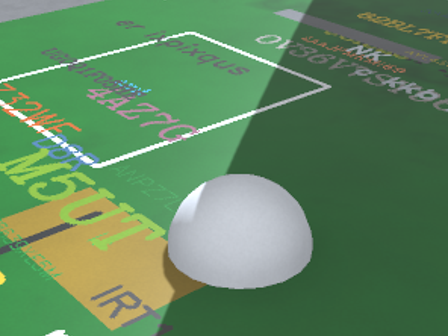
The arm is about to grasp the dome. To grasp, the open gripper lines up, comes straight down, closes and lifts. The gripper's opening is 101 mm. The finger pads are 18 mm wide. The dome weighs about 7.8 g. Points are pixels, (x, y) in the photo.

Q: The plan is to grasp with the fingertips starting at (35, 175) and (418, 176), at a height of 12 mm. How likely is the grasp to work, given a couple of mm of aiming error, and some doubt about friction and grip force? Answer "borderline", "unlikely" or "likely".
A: unlikely
